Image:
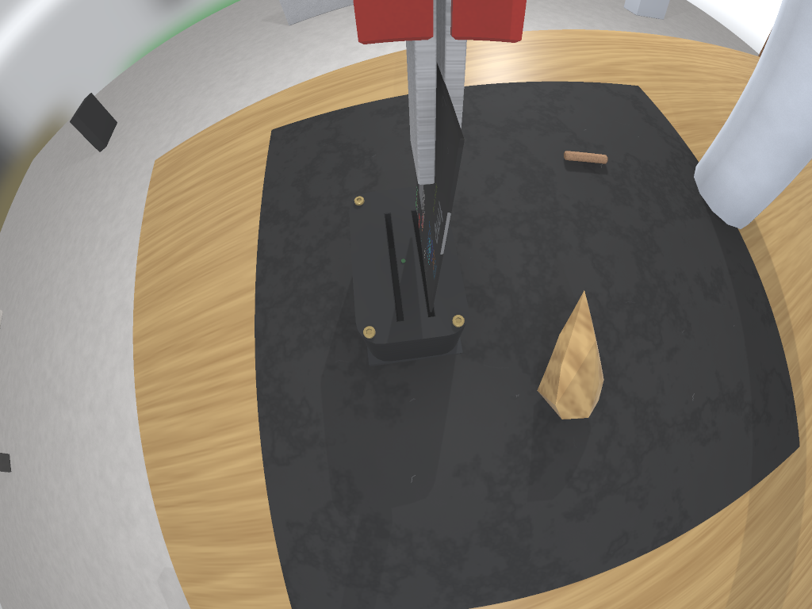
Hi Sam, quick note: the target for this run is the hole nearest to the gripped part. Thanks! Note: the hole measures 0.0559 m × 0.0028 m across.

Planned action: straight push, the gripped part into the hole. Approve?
No. Shift the gripped part 2 mm further from the camera. Then slide it straight in.
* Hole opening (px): (422, 258)
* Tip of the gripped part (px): (423, 253)
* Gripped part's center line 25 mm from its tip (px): (426, 219)
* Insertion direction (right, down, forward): [0.03, 0.36, 0.93]
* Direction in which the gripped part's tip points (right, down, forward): [0.00, 0.38, 0.93]
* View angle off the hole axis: 29°
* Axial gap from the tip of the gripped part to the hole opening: 8 mm
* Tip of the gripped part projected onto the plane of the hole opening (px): (423, 262)
